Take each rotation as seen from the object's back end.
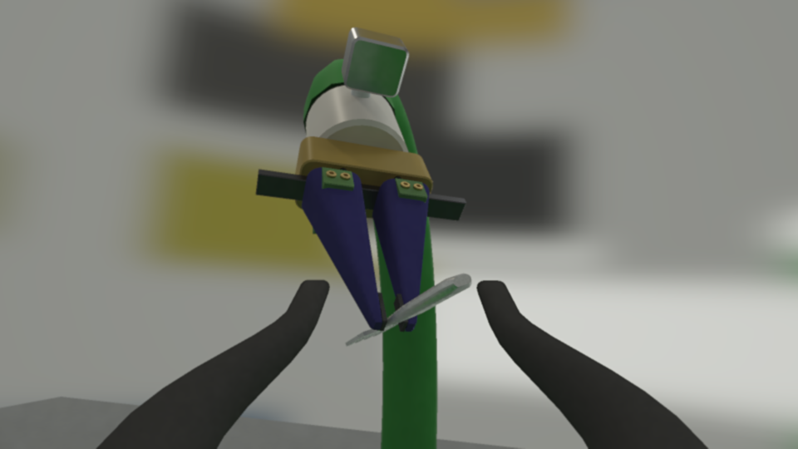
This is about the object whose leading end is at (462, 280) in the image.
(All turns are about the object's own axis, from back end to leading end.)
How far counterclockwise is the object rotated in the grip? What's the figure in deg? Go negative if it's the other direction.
-21
